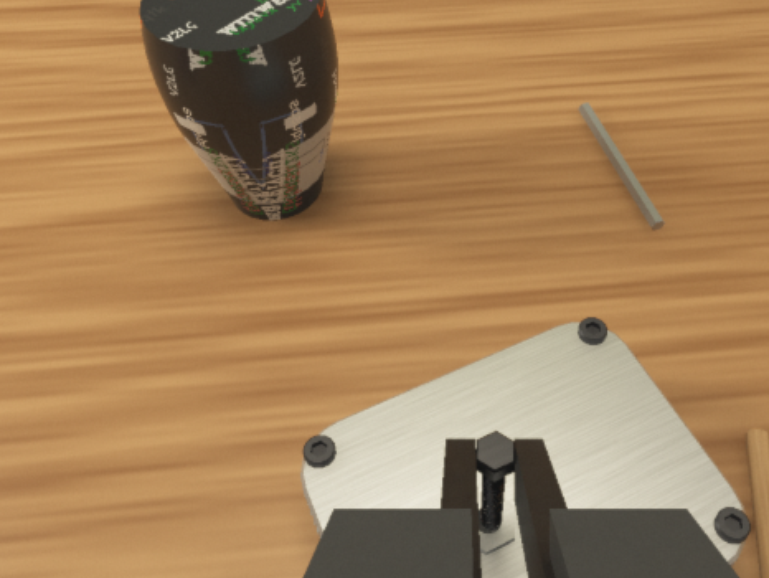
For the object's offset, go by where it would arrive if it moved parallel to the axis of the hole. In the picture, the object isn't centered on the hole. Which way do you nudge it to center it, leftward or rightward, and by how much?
Leftward, 0.6 mm

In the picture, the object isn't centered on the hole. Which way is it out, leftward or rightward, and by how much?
Rightward, 0.6 mm

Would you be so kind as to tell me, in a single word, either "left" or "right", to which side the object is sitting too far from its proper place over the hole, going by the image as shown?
right

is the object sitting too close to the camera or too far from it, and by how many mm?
too close to the camera, 1.0 mm
